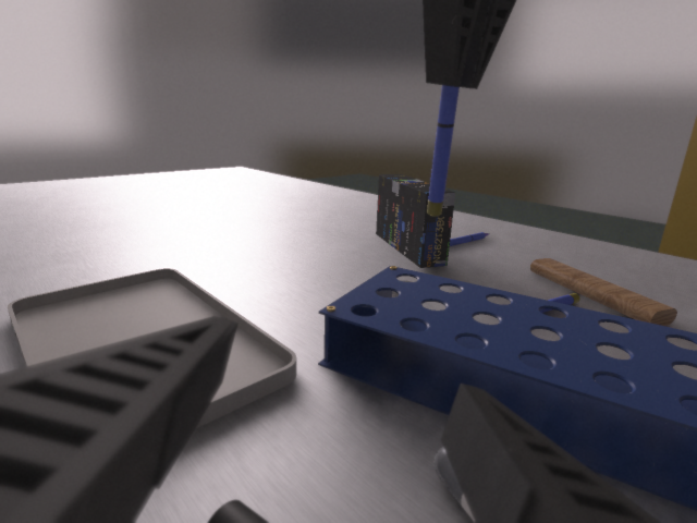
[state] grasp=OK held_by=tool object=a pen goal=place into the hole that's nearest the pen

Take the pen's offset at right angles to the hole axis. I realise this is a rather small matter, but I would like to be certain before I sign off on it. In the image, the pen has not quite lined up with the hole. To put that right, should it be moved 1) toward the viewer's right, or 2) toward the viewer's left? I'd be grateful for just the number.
1

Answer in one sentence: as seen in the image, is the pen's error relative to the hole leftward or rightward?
Its error is leftward.

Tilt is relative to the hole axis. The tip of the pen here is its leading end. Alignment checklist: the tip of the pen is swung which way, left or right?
left

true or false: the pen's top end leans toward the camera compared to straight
true

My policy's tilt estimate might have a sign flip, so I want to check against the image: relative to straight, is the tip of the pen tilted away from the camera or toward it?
The tip is tilted away from the camera.

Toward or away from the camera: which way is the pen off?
Away from the camera

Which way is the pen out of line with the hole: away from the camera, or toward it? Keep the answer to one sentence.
It is out of line away from the camera.

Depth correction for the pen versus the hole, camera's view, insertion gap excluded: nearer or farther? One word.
nearer
